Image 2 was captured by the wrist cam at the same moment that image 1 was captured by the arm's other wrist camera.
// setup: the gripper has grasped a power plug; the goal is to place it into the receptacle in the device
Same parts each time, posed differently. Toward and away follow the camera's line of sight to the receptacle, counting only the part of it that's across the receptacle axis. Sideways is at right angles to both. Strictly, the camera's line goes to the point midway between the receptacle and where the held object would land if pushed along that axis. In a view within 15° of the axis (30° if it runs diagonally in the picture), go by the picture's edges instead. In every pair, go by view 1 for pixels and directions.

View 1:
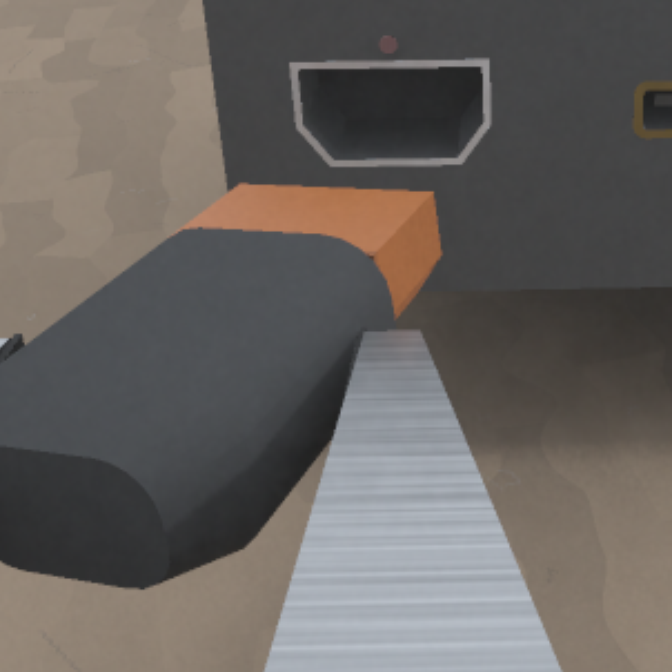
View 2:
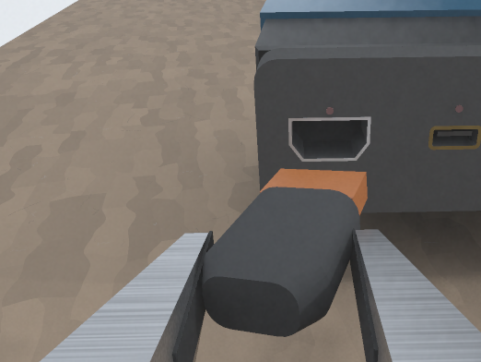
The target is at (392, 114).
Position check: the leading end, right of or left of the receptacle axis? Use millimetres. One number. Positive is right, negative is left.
-1.9
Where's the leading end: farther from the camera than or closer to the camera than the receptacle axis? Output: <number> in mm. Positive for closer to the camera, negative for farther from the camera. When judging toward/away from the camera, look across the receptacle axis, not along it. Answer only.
-3.0
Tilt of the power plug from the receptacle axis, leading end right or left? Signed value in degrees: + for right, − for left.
18
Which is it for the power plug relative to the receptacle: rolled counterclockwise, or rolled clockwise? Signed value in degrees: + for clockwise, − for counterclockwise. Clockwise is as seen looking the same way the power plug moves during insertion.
-5
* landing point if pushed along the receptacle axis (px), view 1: (370, 133)

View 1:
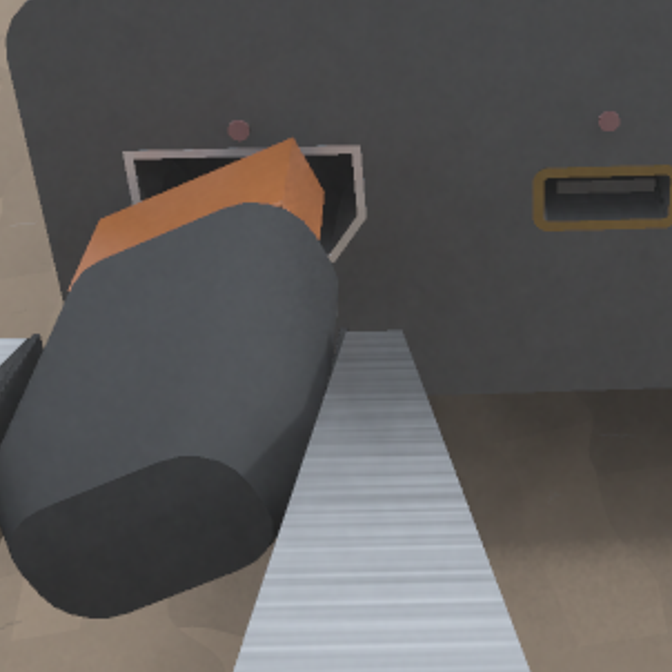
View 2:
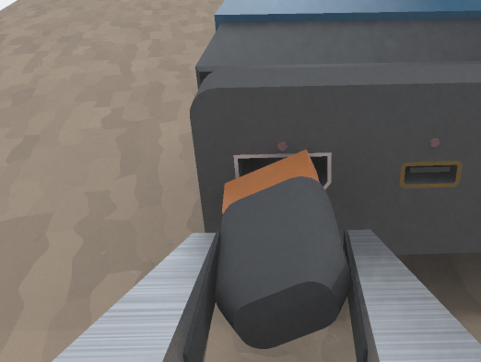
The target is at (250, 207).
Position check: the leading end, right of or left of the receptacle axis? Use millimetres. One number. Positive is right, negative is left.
-1.8
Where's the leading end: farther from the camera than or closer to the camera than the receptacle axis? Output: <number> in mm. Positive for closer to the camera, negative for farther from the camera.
-0.9
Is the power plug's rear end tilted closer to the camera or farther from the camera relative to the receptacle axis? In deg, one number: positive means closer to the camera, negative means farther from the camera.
2
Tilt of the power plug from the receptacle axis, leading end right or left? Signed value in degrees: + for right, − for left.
-3
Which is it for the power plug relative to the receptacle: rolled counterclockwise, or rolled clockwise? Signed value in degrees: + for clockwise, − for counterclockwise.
-22
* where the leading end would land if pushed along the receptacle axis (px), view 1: (229, 209)

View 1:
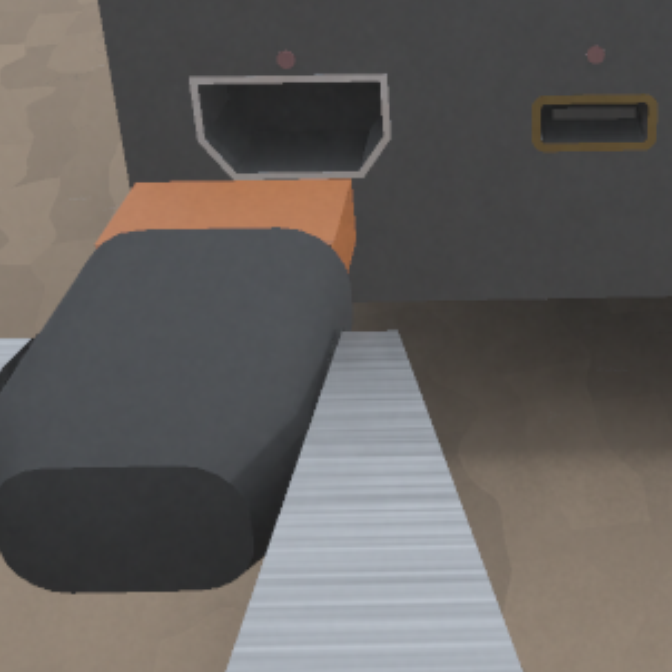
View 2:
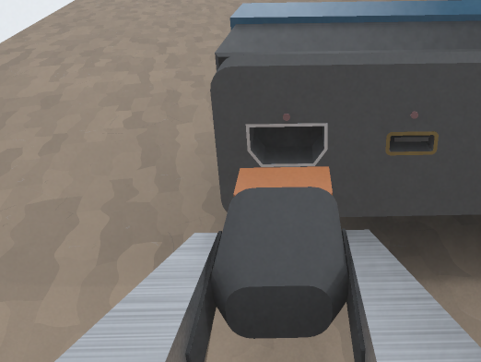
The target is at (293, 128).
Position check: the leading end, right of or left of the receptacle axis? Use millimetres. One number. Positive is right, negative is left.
0.0
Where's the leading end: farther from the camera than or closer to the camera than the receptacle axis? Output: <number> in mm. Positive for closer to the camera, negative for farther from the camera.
0.0
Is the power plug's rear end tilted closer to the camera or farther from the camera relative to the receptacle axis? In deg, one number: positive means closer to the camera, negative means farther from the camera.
0
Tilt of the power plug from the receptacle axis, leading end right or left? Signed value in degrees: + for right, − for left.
0
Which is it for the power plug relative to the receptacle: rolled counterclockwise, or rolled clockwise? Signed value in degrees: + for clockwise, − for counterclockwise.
0
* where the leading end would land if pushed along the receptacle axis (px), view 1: (293, 128)

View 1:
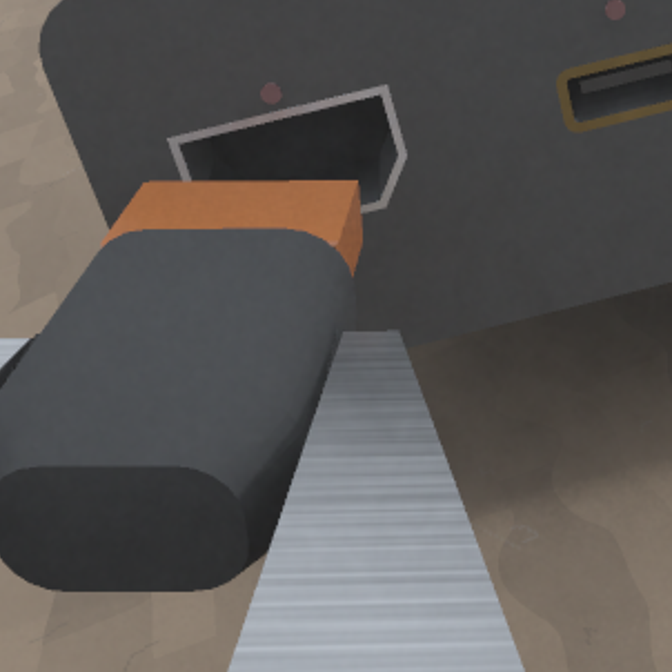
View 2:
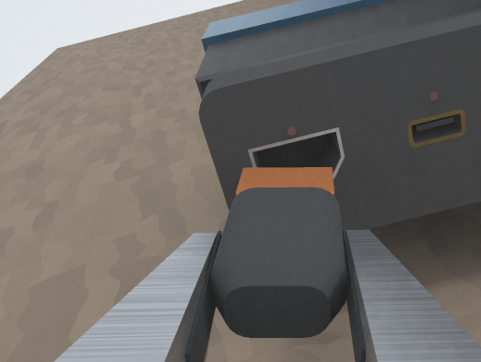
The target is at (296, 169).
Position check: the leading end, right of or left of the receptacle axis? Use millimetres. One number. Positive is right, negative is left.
-2.6
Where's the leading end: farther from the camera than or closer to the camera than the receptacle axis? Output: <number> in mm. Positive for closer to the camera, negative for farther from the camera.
-3.6
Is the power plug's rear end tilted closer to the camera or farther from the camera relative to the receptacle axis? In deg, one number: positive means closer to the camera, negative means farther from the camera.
-3
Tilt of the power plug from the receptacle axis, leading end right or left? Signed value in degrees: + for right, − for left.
6
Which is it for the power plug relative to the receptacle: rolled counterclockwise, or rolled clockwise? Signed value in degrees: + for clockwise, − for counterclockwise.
12
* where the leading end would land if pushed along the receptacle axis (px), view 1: (264, 197)

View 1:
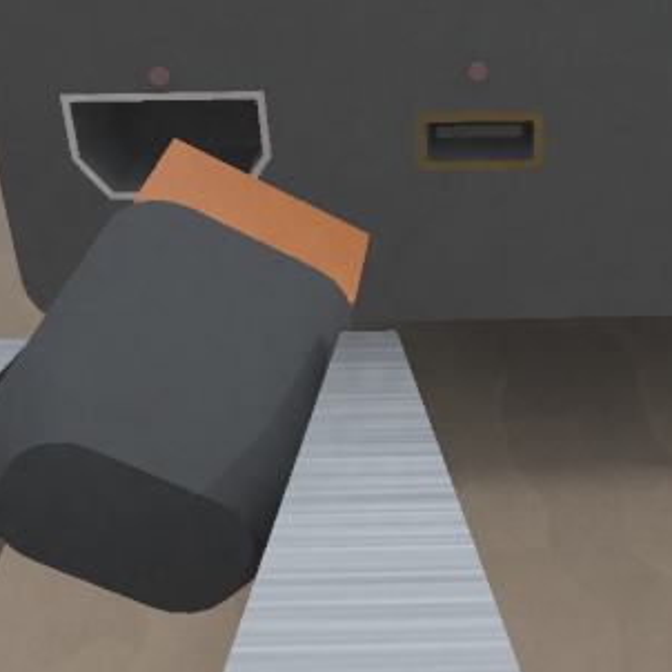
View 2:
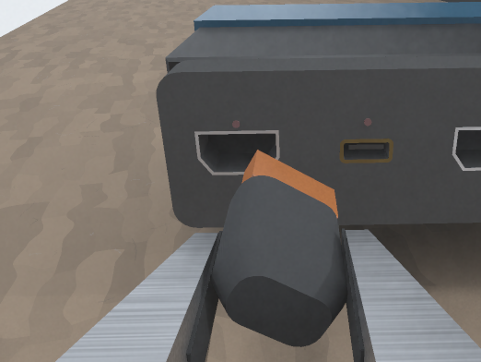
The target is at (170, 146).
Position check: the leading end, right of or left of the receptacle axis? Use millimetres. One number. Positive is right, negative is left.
11.1
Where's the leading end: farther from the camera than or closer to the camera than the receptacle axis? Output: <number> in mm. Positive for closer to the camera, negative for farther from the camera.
7.3
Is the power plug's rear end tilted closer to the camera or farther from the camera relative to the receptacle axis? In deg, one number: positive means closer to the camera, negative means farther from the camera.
0
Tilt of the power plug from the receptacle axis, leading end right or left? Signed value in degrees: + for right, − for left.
0
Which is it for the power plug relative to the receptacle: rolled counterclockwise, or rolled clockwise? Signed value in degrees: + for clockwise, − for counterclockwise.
31
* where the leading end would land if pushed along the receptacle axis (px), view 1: (287, 141)

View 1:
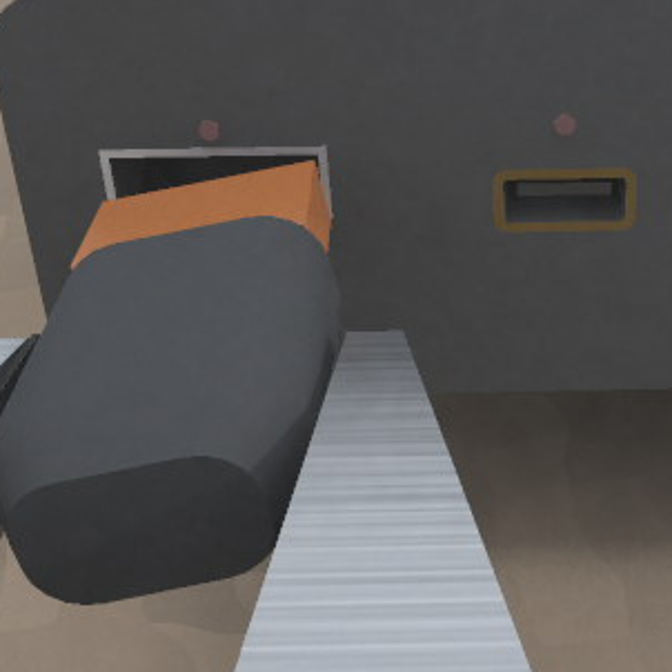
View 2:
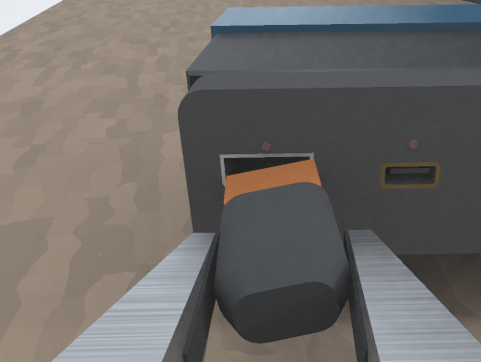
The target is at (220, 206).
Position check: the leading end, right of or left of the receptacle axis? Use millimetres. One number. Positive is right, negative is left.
1.3
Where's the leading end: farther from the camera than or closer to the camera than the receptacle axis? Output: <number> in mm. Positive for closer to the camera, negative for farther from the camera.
1.8
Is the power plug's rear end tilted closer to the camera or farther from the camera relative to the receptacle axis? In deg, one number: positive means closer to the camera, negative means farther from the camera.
2
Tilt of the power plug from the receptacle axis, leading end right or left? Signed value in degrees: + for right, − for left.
-4
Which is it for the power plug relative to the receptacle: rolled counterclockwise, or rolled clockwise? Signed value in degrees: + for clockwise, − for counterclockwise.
-9
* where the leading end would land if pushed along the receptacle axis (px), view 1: (239, 197)
